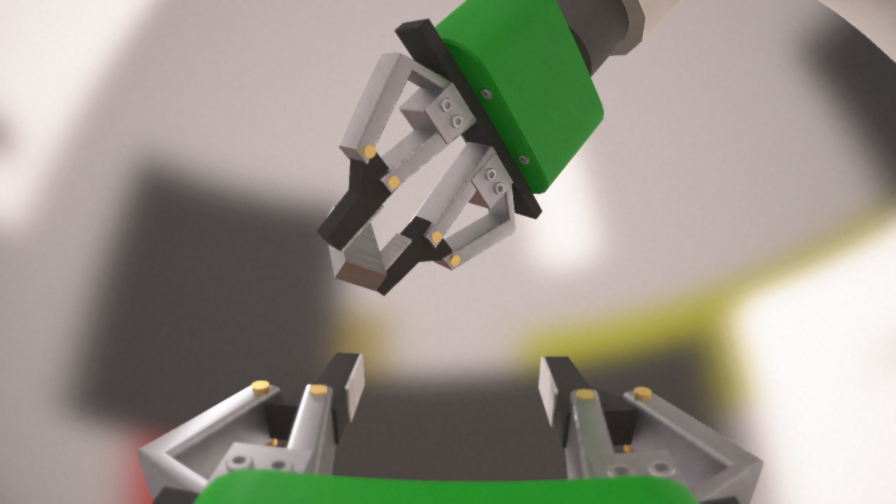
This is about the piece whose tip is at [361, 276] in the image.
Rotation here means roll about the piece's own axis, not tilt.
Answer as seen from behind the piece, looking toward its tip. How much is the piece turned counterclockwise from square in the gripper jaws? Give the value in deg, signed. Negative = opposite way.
-25
